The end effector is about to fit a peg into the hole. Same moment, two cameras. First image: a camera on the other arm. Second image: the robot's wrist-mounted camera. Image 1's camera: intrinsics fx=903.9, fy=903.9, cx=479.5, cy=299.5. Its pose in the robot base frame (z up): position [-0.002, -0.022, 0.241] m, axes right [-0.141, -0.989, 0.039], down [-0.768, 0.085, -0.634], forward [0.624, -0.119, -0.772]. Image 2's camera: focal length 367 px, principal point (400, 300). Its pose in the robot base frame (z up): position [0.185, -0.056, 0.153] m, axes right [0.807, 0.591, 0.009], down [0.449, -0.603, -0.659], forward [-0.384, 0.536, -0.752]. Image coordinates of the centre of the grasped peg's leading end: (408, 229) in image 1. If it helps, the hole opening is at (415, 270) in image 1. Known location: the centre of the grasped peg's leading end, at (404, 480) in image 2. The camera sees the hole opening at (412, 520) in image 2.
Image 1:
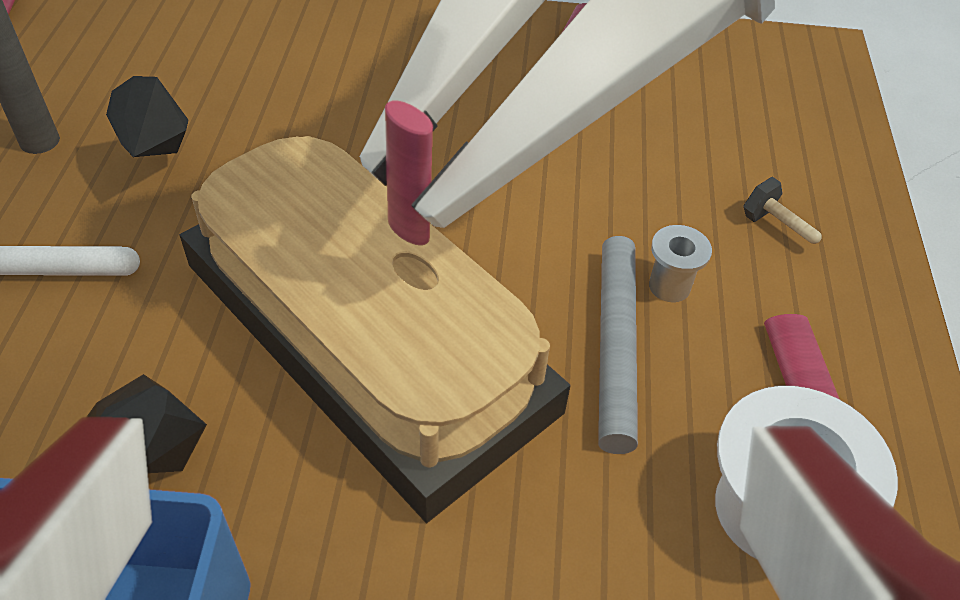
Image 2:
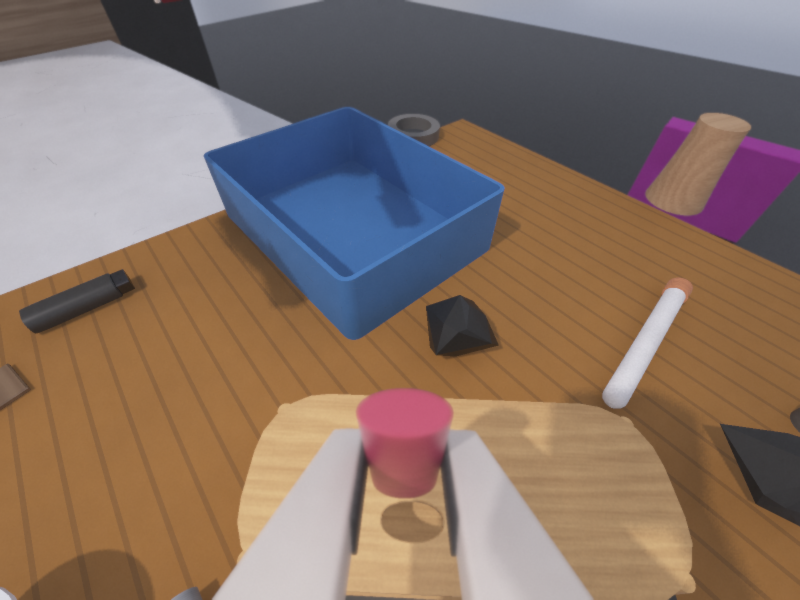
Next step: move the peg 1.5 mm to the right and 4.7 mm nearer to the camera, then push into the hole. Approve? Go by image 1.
No. That move goes the wrong way. Shift the peg 1.5 mm to the right and 4.7 mm further from the camera. Then guide it straight in.
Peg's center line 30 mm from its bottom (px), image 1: (408, 146)
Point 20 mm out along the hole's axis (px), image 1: (413, 223)
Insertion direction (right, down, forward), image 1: [-0.04, 0.63, 0.77]
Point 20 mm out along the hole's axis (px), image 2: (415, 502)
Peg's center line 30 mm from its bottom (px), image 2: (404, 433)
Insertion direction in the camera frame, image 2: [-0.01, 0.66, 0.75]
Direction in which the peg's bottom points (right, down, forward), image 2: [0.01, 0.65, 0.76]
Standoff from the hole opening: 22.4 mm
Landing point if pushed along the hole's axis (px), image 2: (402, 503)
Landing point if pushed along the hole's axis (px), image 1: (410, 282)
